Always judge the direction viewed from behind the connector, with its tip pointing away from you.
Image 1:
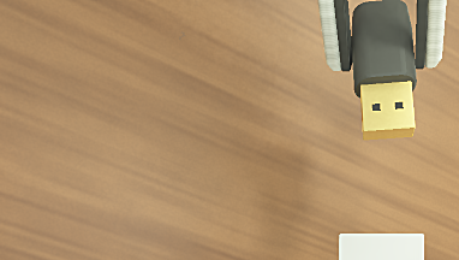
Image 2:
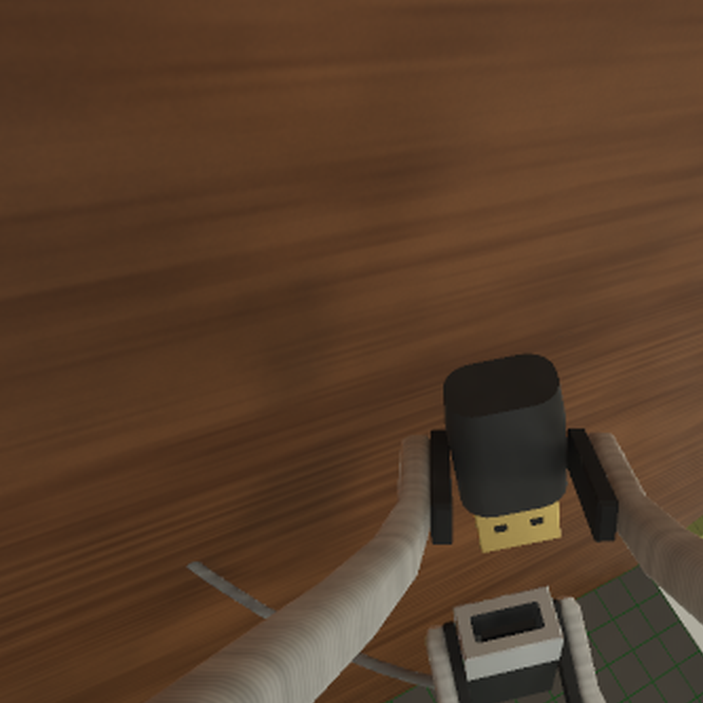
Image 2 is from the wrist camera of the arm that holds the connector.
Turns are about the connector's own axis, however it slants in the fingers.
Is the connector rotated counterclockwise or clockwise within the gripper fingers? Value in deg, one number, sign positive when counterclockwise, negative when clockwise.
7
